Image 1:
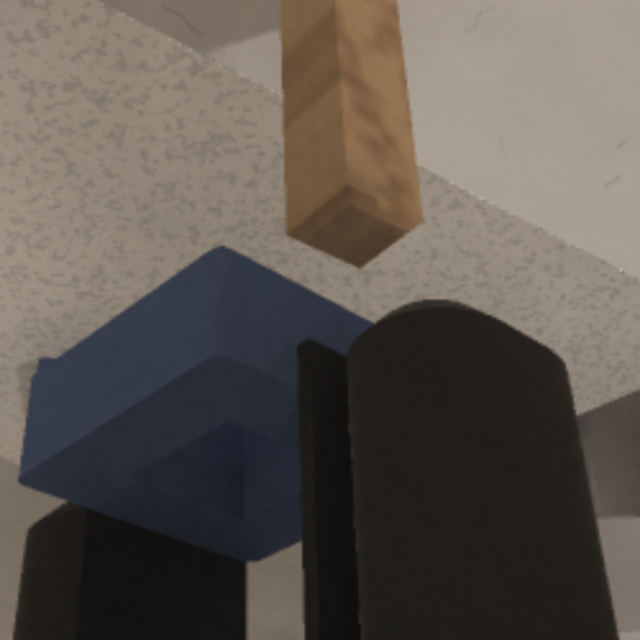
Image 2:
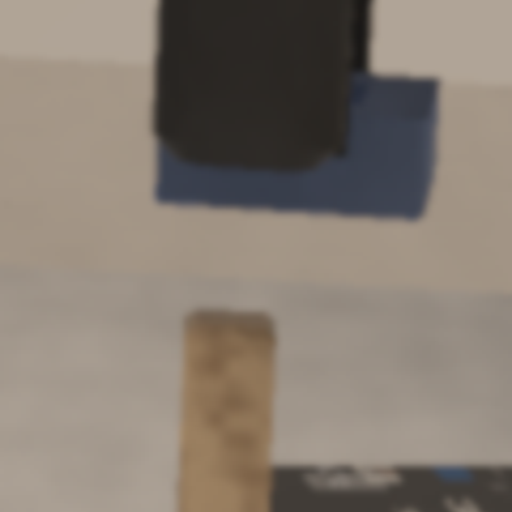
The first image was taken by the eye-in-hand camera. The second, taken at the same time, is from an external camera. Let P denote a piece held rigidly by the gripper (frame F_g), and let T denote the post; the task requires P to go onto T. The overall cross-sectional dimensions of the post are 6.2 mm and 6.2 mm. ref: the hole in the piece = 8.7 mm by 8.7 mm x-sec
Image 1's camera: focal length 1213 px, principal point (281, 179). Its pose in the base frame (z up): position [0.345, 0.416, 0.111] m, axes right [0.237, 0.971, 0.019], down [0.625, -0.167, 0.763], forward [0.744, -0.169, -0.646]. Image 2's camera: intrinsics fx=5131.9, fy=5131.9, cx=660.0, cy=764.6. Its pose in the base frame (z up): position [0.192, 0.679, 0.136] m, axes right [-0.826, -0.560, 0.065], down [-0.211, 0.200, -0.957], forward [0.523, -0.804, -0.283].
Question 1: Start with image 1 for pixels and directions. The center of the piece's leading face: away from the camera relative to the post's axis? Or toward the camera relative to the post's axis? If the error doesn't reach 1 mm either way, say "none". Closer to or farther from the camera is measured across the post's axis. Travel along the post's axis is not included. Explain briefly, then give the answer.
Image 1: leading end at (237, 367), post at (355, 237)
Image 2: leading end at (297, 190), post at (230, 317)
Let g be the gap along the axis, d the offset away from image 1's camera, and s the offset to the right in image 1
s ≈ -7.5 mm
In image 1 it looks 7.4 mm out along the axis: 0.79 g + 0.61 d + 0.04 s = 7.4
In image 2 it looks 4.3 mm across the axis (right is positive): -0.64 d - 0.77 s = 4.3
Solving: g = 8.0 mm, d = 2.3 mm
Answer: away

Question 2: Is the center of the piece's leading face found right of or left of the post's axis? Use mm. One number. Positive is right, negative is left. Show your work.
Leading end at (237, 367), post at (355, 237)
Gap along the axis ≈ 7.8 mm
Pushed straight on, it lands at (238, 264)
Its miss has a component of 117.7 px left
Scale that way ≈ 15.59 px/mm
Offset = 117.7 / 15.59 = 7.5 mm
Answer: -7.5

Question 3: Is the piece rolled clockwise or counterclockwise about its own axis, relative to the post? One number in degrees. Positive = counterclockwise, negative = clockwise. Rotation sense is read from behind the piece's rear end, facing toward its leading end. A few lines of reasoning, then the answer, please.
Across its leading end, its midline runs from (115, 312) to (344, 416)
Matched to the post, that would run from (107, 318) to (353, 411)
So it's rolled about 5° clockwise
Answer: -5

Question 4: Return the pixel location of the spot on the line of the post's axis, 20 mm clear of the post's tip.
(377, 539)

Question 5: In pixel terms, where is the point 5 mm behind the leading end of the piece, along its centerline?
(237, 441)

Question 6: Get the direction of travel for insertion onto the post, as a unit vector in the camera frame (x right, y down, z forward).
[-0.02, -0.76, 0.65]

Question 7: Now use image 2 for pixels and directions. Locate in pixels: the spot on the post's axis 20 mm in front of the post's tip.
(242, 25)

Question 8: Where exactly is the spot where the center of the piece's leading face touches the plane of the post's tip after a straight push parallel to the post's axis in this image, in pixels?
(292, 300)
